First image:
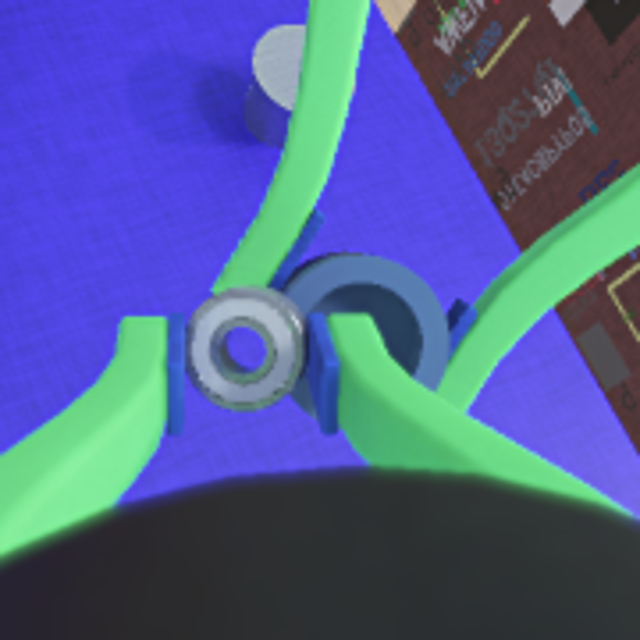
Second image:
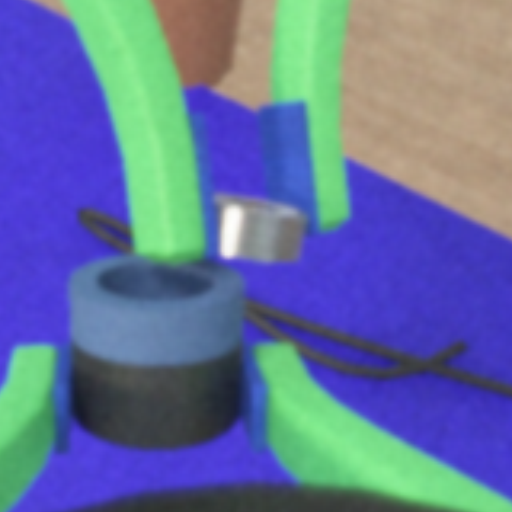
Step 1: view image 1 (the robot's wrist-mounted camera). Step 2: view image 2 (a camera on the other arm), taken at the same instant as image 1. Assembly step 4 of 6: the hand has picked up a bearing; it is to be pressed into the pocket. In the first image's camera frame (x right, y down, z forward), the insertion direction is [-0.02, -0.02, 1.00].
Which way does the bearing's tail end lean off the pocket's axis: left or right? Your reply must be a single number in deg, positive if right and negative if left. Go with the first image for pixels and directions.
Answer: -12
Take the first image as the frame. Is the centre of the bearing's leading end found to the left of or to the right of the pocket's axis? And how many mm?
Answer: left, 17.9 mm
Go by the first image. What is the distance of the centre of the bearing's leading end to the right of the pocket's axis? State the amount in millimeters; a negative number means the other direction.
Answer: -17.9
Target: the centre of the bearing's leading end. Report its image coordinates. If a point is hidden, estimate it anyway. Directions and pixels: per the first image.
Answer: [250, 344]
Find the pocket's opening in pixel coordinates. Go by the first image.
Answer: [361, 343]
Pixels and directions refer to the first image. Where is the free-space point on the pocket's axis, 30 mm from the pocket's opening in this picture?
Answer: [392, 366]
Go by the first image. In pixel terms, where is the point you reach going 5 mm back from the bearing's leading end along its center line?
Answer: [245, 348]
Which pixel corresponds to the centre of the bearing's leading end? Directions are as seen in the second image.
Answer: [243, 249]
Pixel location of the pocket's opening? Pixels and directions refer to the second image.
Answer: [156, 280]
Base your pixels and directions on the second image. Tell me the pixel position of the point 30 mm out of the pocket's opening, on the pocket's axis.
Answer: [158, 97]
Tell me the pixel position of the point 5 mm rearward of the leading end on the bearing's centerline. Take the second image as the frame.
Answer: [249, 220]
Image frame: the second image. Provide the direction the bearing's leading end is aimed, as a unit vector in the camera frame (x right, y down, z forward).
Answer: [-0.16, 0.97, 0.18]
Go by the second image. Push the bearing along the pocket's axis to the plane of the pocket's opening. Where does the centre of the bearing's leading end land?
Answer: [243, 261]
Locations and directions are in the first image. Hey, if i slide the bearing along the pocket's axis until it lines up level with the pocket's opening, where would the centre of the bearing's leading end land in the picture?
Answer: [250, 343]
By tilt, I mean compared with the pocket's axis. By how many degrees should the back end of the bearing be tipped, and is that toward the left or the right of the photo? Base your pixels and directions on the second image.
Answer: 9°, toward the left.
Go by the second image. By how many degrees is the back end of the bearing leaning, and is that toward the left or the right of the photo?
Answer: 9°, toward the right.
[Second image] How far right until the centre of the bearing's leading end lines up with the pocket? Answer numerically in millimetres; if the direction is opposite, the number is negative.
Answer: -14.4
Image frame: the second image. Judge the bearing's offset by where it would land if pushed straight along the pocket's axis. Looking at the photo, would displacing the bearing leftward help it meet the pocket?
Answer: Yes
